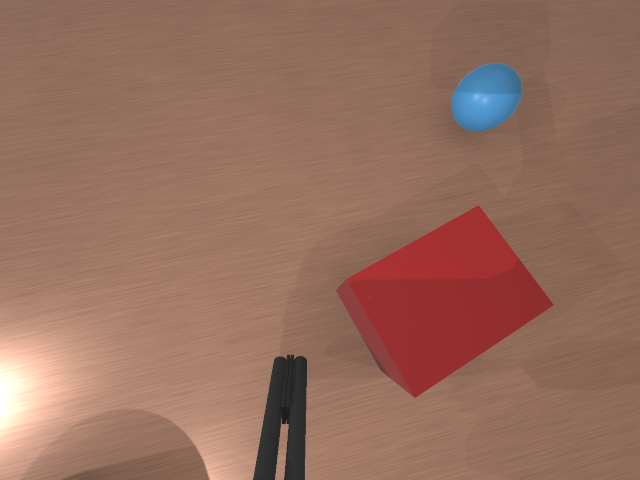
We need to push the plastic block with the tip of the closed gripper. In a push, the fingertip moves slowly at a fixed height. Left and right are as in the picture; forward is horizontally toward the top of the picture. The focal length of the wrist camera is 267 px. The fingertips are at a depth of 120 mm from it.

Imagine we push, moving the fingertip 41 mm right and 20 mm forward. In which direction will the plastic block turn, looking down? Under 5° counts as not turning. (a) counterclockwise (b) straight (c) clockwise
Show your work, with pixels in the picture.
The push goes from (290, 362) to (377, 316).
In the picture, it goes mostly right.
The center of mass is at (424, 296). Projected to the push's height, it's at (417, 297).
The push's line passes through the center of mass.
Pushing right, through the center of mass, slides it with almost no turn.
Answer: b

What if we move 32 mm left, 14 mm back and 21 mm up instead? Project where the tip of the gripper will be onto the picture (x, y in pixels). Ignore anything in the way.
(196, 413)
